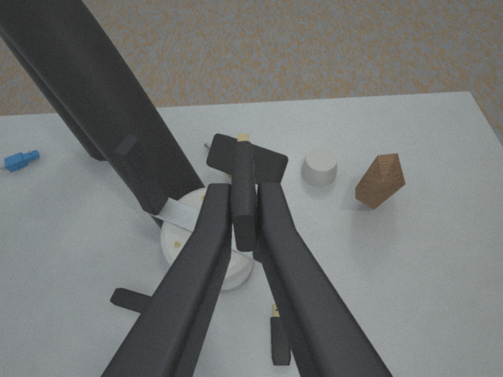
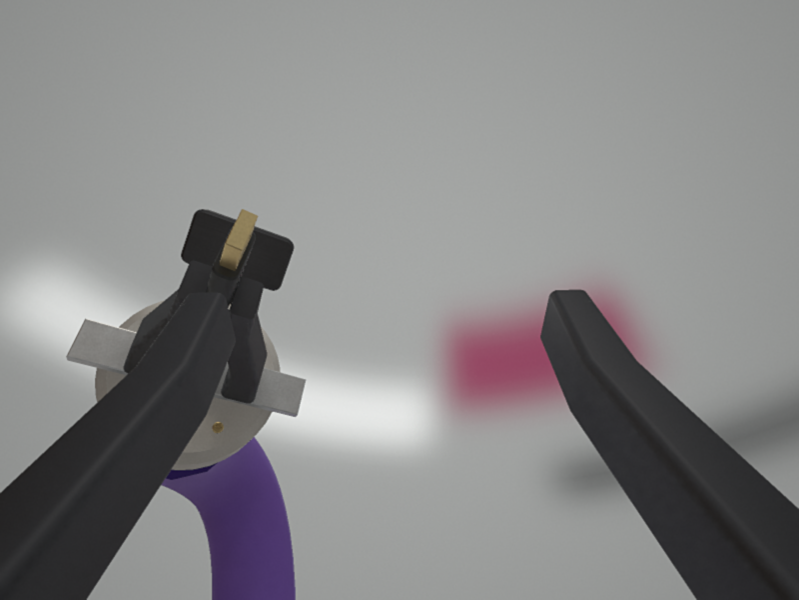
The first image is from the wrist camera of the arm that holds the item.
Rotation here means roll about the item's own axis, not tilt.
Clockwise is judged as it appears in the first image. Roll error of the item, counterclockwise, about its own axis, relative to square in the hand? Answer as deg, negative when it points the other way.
4.4
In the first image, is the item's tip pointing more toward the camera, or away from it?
Away
